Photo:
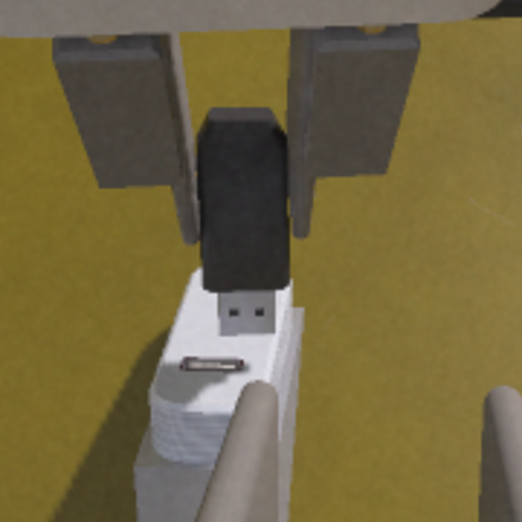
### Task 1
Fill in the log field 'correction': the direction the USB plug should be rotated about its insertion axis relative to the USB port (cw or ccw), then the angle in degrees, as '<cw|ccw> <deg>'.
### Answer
cw 9.0
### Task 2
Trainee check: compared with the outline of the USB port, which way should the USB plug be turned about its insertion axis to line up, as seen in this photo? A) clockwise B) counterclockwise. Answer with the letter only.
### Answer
A
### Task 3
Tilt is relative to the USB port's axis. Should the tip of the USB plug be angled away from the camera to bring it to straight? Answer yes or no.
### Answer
no
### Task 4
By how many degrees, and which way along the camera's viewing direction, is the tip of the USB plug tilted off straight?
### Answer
2.6° away from the camera
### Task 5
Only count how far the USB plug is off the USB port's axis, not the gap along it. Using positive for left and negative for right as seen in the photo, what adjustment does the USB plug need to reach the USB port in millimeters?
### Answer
+8 mm
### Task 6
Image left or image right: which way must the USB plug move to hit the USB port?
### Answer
Image left
